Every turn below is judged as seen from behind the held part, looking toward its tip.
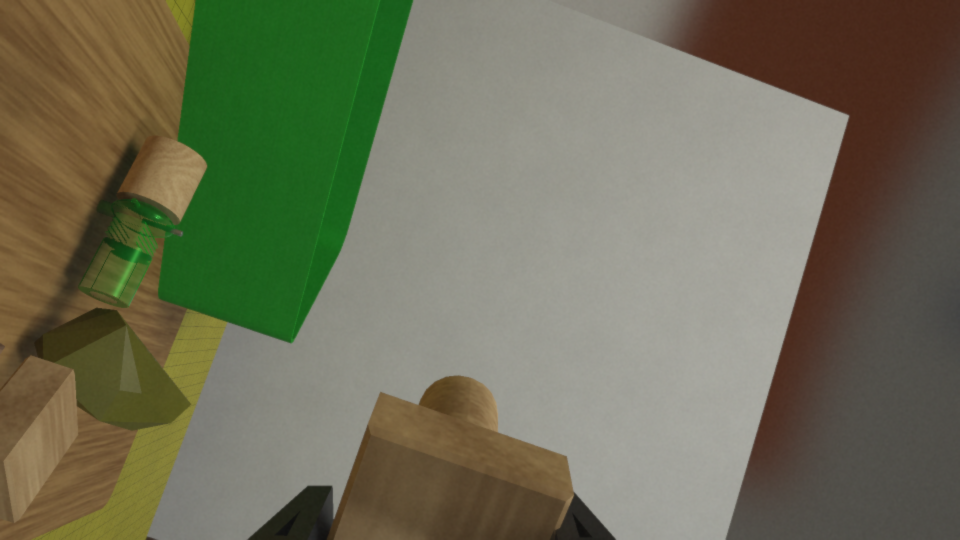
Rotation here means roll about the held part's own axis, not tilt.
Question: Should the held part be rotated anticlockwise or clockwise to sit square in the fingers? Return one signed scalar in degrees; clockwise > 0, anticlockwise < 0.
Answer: -19
